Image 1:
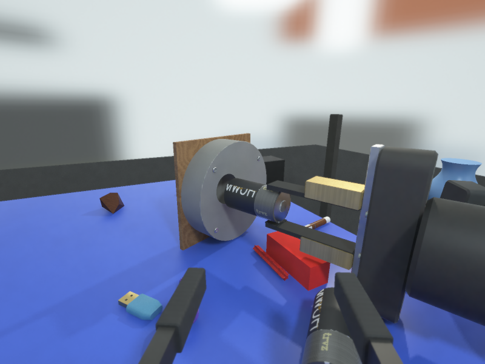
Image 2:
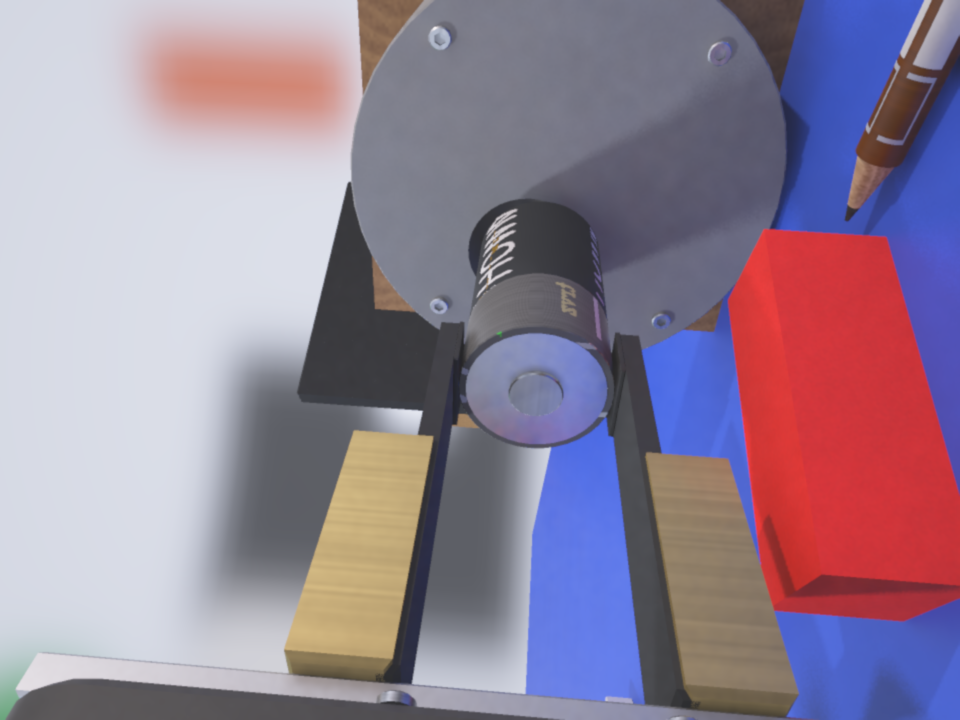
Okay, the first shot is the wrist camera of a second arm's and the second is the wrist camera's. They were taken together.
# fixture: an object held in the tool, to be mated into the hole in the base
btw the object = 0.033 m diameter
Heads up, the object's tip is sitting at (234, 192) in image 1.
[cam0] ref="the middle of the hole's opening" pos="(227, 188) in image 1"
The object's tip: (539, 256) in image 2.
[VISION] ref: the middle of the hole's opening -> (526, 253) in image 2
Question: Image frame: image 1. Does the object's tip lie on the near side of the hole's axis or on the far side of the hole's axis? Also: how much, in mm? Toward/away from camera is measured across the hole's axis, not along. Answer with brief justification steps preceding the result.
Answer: Image 1: tip at (234, 192), hole at (227, 188)
Image 2: tip at (539, 256), hole at (526, 253)
Let g be the gap along the axis, d the offset away from image 1's camera, and s the offset downward in image 1
s ≈ 2.0 mm
In image 1 it looks 8.3 mm out along the axis: 0.77 g + 0.64 d = 8.3
In image 2 it looks 0.7 mm out along the axis: 0.46 g - 0.79 d + 0.4 s = 0.7
Solving: g = 7.2 mm, d = 4.3 mm
Answer: far side, 4.3 mm
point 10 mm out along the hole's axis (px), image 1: (234, 190)
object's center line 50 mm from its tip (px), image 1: (272, 203)
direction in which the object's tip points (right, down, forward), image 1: [-0.77, -0.18, 0.61]
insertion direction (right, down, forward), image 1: [-0.77, -0.19, 0.60]
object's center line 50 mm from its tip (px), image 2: (536, 361)
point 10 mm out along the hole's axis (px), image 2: (525, 270)
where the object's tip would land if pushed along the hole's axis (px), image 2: (539, 244)
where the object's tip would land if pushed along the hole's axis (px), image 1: (229, 191)

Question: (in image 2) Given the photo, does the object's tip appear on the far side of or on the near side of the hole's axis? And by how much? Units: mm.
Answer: near side, 2.9 mm
